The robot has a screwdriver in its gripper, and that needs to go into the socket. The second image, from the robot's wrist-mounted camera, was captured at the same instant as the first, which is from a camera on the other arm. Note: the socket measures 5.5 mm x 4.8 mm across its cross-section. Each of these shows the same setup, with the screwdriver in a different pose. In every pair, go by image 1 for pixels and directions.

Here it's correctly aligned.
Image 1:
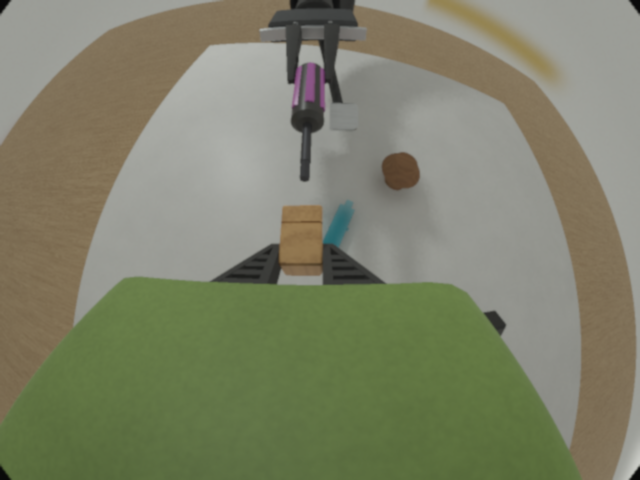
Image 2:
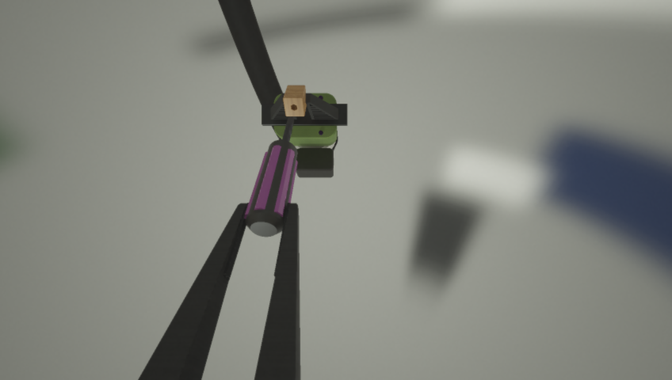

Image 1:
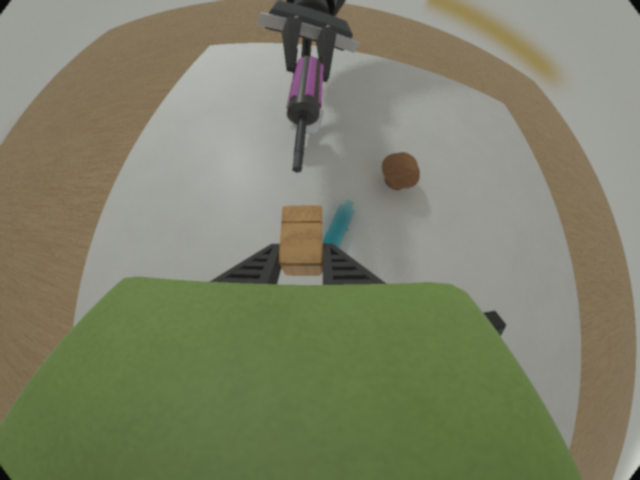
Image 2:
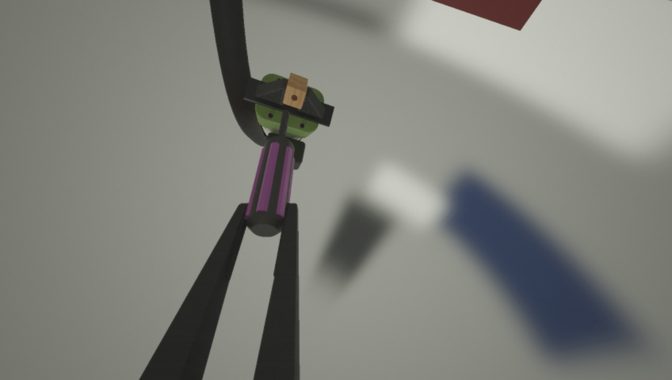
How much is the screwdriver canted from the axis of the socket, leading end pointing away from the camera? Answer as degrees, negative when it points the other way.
+2
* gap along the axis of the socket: 0.0231 m

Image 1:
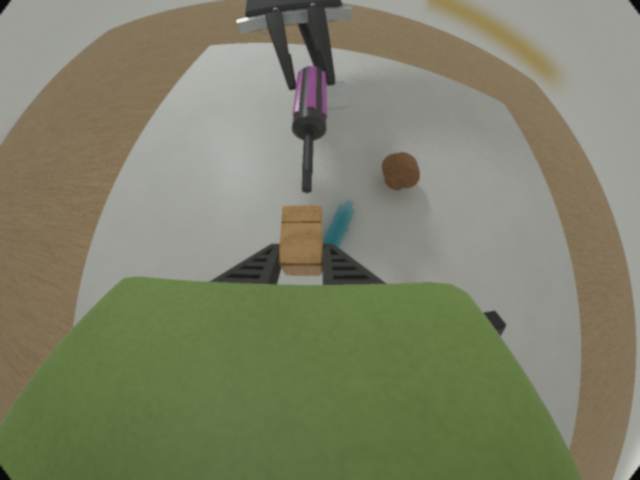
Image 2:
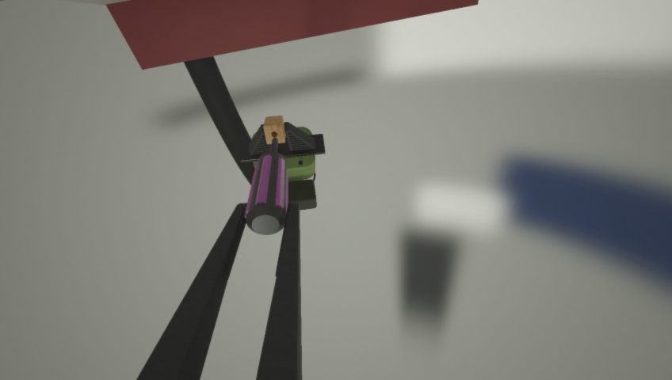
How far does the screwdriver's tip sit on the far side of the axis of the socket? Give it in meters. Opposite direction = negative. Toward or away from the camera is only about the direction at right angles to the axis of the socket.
-0.0003
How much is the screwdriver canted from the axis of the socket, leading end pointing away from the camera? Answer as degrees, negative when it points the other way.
0
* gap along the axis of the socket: 0.0117 m

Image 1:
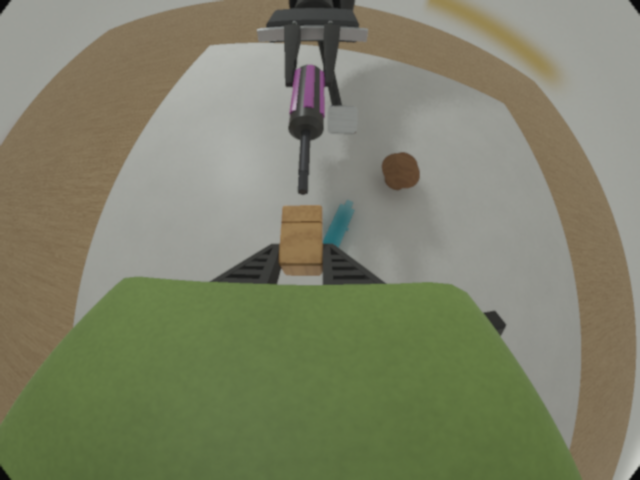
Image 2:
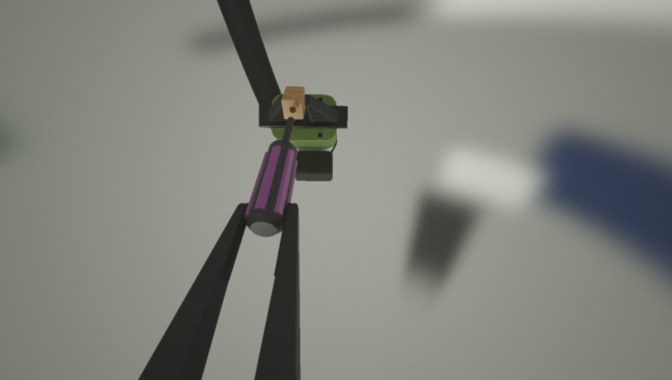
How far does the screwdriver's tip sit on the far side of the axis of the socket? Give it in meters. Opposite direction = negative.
-0.0027
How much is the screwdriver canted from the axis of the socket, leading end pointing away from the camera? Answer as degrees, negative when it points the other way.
0
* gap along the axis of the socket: 0.0091 m
